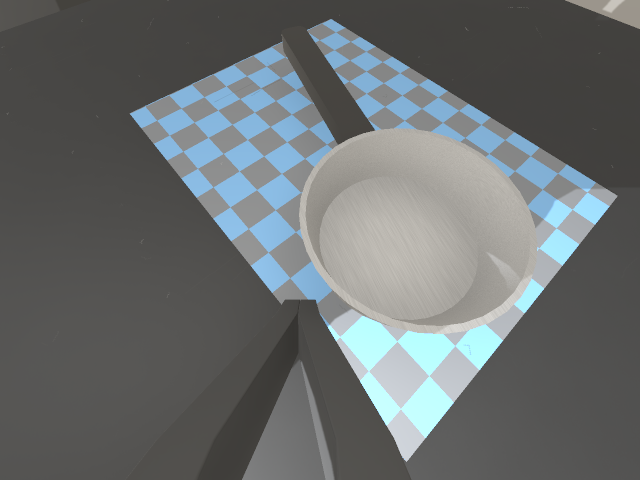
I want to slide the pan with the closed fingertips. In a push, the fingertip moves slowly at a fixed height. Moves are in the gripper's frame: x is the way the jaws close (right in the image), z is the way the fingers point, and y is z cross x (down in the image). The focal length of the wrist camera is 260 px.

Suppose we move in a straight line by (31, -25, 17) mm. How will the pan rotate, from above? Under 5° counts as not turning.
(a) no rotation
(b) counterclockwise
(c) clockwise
a

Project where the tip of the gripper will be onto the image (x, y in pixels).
(352, 265)

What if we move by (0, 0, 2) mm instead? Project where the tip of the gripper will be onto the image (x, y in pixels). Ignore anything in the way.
(300, 315)

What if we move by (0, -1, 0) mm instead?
(300, 316)
